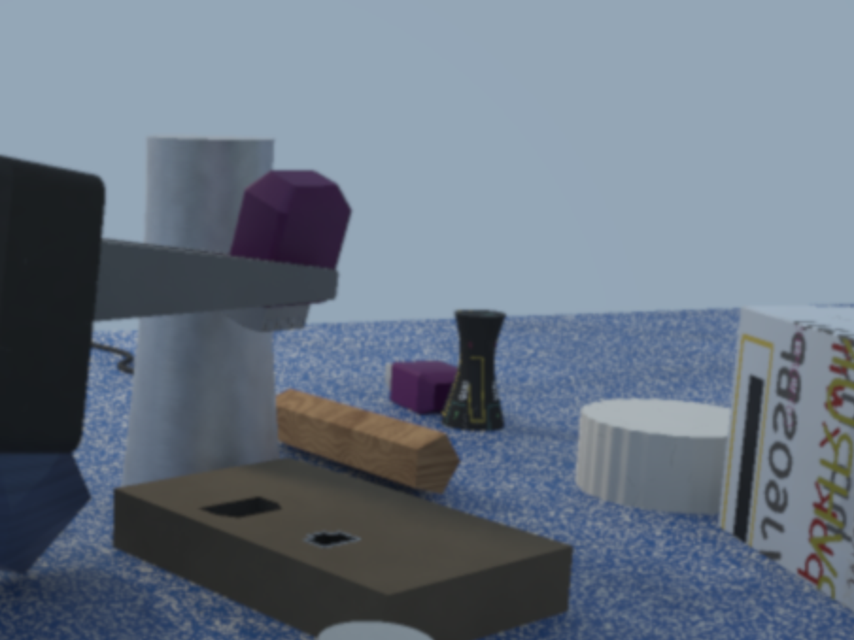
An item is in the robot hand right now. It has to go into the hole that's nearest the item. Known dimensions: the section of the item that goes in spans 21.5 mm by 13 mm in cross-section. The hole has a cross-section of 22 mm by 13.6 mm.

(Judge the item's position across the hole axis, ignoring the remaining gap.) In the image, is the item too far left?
No
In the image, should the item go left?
Yes
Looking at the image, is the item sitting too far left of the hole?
No
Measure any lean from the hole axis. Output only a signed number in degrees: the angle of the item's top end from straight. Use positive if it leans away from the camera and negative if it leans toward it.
-13
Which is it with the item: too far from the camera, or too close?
Too far from the camera, 4 mm.
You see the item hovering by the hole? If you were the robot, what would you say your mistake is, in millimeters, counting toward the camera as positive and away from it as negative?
-4 mm
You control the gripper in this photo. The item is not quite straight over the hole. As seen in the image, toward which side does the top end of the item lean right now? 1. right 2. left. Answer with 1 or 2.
1
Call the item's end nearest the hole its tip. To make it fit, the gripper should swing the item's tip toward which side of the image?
Right
